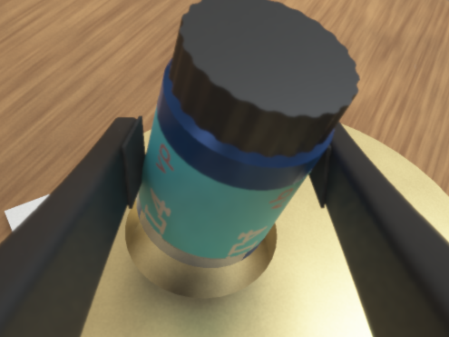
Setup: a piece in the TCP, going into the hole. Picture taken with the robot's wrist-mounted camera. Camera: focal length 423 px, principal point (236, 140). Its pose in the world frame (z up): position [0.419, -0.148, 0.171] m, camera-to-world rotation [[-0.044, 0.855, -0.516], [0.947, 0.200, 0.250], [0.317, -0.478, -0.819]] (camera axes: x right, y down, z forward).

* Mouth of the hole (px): (202, 226)
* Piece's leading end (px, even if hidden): (203, 207)
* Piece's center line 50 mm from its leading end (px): (252, 94)
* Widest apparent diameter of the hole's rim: 152 px
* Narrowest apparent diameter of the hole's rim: 127 px
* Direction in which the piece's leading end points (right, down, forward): [-0.29, 0.64, 0.71]
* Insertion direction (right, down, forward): [-0.13, 0.73, 0.67]
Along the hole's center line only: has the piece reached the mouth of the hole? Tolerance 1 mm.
No
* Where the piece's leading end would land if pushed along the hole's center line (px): (200, 230)
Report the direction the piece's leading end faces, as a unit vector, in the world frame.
[0.19, 0.03, -0.98]
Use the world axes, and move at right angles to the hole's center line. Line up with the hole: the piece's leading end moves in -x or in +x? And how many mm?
-x, 2 mm
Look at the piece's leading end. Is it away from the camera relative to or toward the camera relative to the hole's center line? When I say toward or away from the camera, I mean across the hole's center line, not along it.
Toward
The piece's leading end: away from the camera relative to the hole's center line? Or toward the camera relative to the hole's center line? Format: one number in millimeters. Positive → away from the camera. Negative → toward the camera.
-2
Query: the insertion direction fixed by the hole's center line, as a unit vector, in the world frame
[0.28, 0.19, -0.94]
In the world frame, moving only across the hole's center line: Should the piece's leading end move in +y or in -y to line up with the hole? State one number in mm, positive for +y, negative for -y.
+1
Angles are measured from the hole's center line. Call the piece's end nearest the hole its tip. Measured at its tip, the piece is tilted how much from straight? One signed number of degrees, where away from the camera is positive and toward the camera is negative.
+4.7°
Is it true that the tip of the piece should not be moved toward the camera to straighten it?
No
